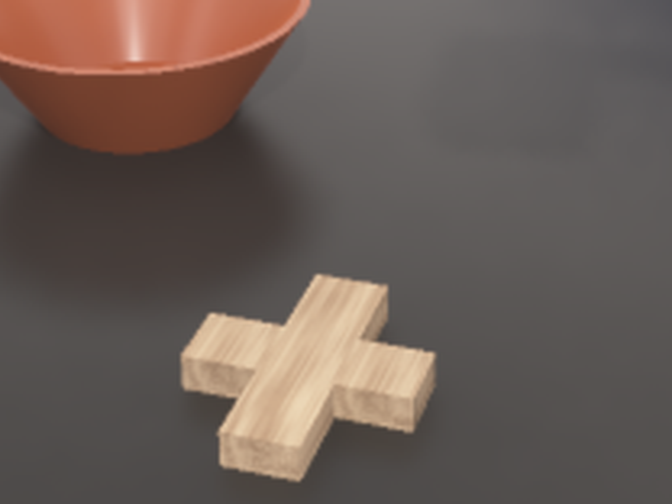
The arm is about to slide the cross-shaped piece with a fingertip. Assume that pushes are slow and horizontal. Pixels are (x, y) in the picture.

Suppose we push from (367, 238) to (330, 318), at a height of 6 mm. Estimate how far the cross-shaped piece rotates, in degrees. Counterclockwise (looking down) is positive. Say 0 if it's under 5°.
0
